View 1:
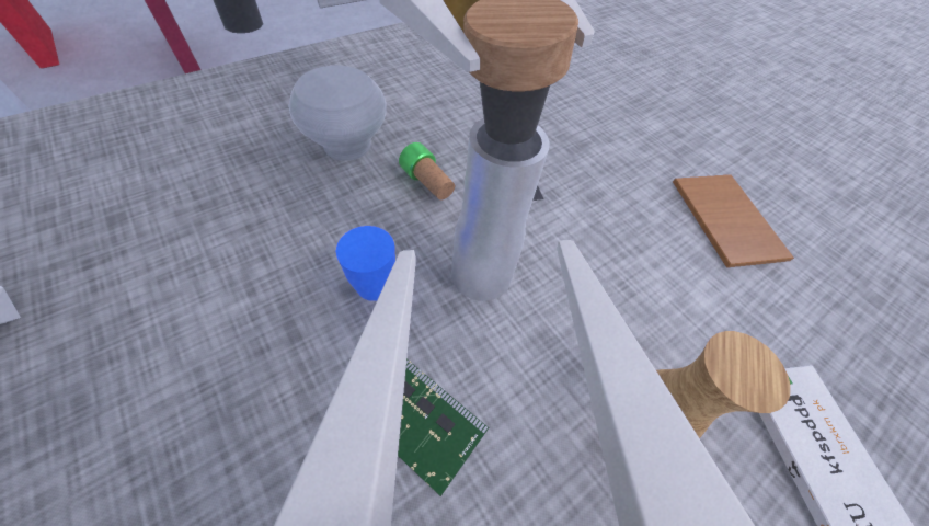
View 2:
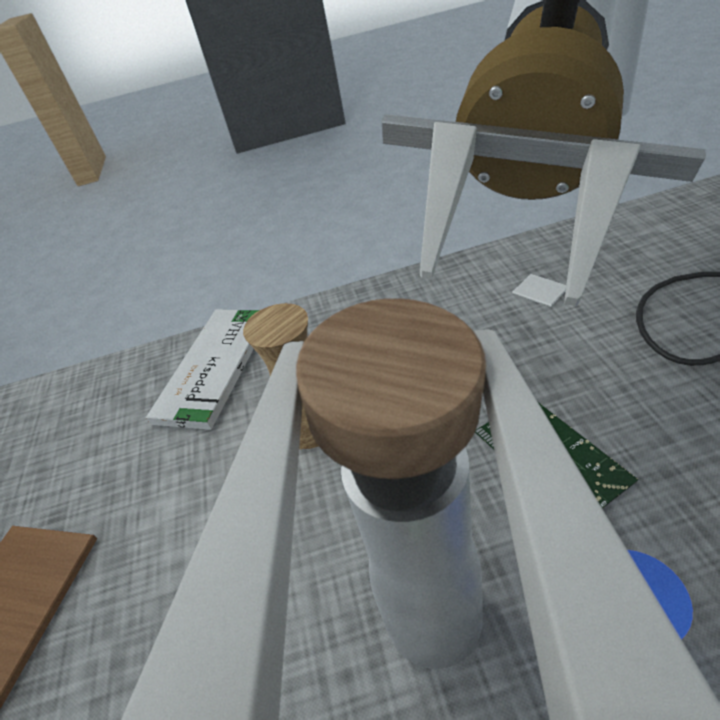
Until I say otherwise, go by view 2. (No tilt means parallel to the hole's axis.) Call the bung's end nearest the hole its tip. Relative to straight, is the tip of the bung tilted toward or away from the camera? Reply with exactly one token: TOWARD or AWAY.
AWAY
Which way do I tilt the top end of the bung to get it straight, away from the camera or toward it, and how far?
Away from the camera, 3 degrees
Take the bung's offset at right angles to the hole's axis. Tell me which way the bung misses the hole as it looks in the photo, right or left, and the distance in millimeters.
Left, 2.4 millimeters
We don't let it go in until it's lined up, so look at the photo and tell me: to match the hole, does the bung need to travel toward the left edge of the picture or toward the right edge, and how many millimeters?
Toward the right edge, 2.4 mm
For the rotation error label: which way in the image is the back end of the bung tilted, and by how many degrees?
Right, 5°
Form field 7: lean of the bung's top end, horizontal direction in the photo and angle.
Right, 5°
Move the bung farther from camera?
Yes
